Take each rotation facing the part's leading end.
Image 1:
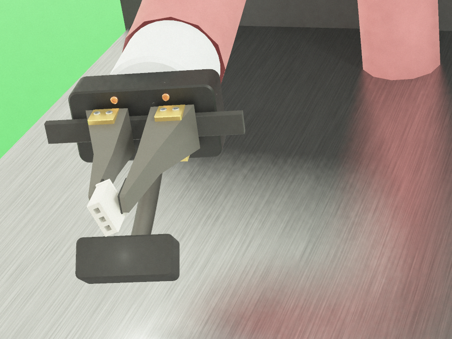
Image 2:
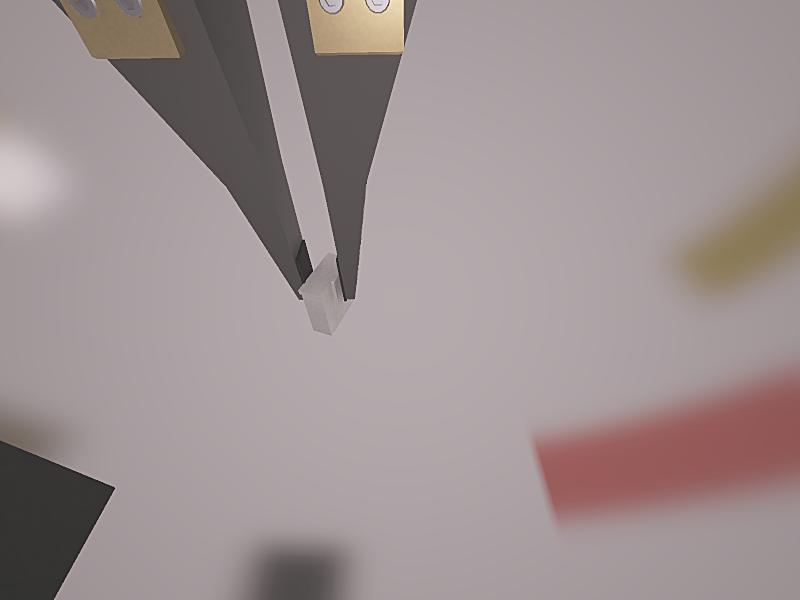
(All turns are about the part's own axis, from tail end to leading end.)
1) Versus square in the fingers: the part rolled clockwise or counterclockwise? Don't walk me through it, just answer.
Counterclockwise
